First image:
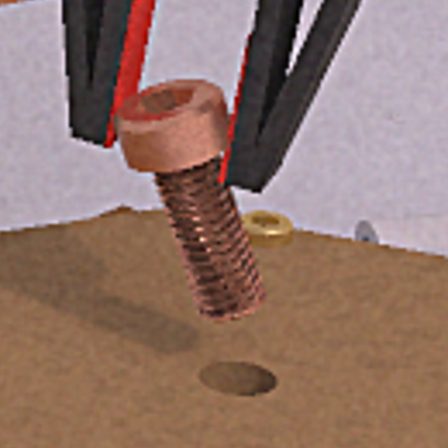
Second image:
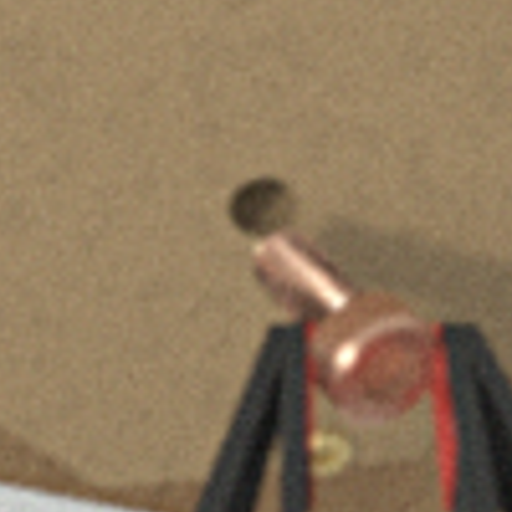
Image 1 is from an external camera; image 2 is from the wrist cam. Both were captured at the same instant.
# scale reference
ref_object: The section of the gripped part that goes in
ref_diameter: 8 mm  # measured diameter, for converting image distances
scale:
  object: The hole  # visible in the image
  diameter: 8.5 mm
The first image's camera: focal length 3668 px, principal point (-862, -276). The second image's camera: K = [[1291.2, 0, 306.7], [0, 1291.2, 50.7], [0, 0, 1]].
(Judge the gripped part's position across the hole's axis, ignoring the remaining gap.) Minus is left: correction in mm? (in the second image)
-1.1 mm
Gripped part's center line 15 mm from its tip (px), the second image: (341, 322)
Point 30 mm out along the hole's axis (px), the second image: (296, 371)
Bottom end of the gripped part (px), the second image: (283, 258)
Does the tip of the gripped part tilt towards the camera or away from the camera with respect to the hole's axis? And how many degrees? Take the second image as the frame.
3° away
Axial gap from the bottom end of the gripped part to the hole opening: 7.7 mm
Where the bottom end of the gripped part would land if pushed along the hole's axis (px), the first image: (230, 368)
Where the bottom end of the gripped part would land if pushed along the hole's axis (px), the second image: (275, 221)
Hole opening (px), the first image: (237, 378)
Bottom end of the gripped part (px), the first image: (233, 305)
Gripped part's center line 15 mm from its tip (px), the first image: (193, 186)
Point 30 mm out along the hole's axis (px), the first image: (247, 130)
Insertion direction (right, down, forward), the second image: [-0.14, -0.44, 0.89]
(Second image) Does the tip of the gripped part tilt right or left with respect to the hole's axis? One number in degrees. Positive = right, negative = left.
-18
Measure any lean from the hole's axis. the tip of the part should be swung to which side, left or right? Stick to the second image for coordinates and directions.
right
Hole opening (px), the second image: (263, 207)
